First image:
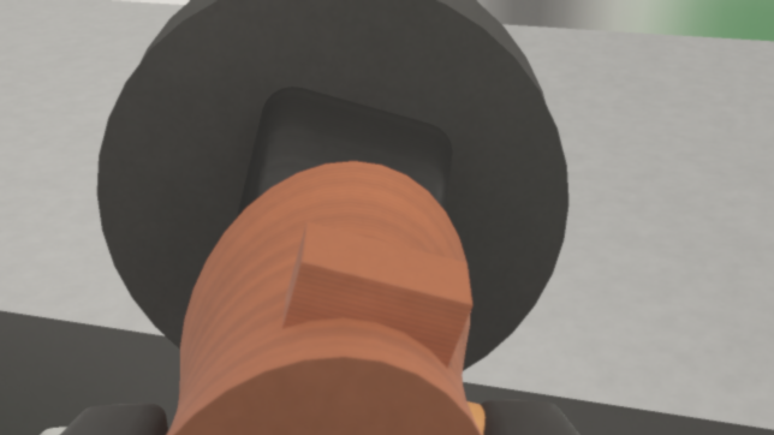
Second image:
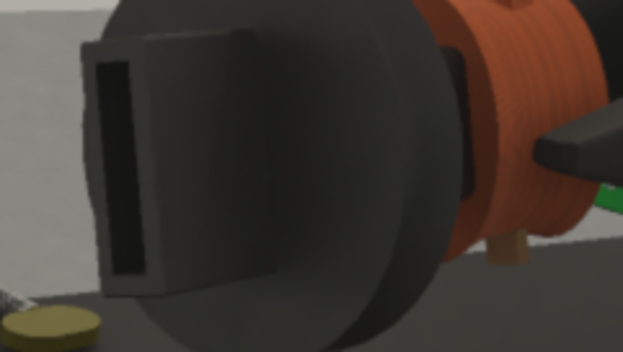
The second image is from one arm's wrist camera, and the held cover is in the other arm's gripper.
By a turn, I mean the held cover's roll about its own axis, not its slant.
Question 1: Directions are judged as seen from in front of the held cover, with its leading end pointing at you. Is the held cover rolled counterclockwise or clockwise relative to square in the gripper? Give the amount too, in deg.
counterclockwise, 17°
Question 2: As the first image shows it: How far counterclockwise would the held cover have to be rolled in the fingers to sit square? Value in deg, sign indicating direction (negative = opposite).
17
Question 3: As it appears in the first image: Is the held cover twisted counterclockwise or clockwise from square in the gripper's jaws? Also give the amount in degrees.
clockwise, 17°
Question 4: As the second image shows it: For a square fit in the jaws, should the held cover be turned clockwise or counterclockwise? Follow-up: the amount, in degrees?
clockwise, 17°
